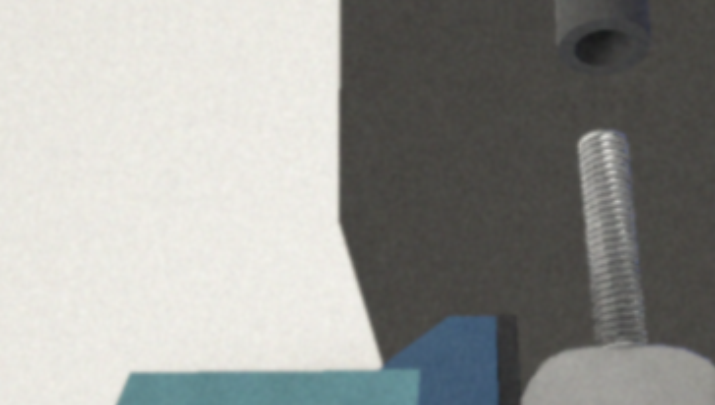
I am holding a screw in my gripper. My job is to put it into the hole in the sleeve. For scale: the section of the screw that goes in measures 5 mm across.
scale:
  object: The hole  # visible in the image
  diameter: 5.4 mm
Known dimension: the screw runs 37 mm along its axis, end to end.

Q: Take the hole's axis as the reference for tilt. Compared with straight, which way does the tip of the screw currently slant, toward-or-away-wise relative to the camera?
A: Away from the camera
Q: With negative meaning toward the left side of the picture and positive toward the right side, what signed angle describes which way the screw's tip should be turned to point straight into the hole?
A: +2°
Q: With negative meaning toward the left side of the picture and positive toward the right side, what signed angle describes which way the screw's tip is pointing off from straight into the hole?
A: -2°
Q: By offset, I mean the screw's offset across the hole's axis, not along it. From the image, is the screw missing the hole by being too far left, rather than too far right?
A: Yes
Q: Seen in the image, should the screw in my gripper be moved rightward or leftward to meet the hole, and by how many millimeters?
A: Rightward, 1 mm
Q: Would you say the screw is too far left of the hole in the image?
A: Yes
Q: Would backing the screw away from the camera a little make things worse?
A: Yes
